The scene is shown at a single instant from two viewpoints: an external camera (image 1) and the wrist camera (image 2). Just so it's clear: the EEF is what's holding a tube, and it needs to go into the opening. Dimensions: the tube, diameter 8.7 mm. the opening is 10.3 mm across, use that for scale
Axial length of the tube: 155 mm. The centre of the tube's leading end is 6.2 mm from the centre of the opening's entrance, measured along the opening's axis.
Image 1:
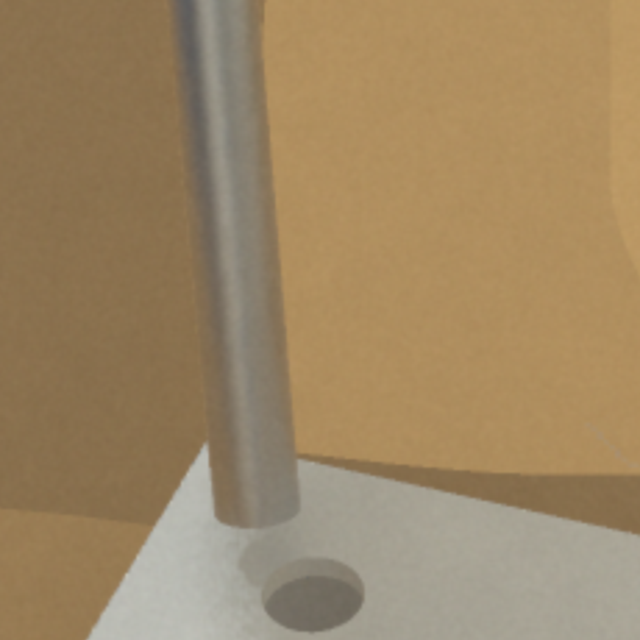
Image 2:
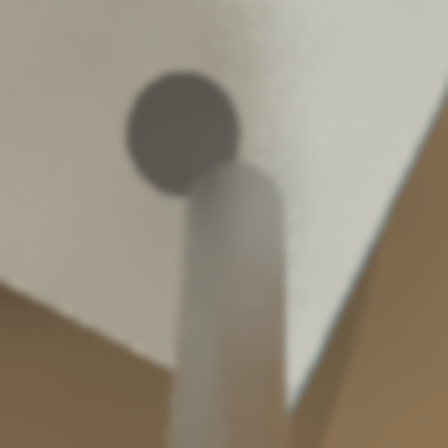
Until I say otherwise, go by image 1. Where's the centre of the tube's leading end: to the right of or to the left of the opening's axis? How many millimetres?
5 mm left
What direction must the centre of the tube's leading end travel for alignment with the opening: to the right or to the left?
Right
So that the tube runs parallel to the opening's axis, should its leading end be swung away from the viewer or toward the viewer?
Away
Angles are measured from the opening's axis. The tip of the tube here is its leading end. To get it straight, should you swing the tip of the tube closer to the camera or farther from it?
farther
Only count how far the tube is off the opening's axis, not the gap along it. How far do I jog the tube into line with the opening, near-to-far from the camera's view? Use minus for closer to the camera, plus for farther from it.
-6 mm
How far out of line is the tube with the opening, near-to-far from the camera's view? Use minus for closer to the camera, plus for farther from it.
+6 mm
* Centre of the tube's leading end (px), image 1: (257,509)
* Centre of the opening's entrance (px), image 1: (313,594)
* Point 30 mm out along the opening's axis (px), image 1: (292,363)
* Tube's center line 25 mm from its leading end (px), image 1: (236,272)
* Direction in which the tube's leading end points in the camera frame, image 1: [0.09, 0.95, 0.30]
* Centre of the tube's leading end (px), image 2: (235,213)
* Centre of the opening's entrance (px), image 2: (183,135)
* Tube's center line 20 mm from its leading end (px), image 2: (232,311)
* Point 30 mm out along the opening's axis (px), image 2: (175,135)
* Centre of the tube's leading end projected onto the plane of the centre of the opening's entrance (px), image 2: (234,211)
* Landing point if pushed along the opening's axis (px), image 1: (262,554)
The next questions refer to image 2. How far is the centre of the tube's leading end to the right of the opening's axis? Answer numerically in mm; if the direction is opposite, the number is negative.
5
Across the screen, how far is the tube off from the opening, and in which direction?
5 mm to the right
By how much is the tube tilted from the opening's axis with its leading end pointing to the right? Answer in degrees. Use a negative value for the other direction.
1
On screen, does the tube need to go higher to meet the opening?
Yes
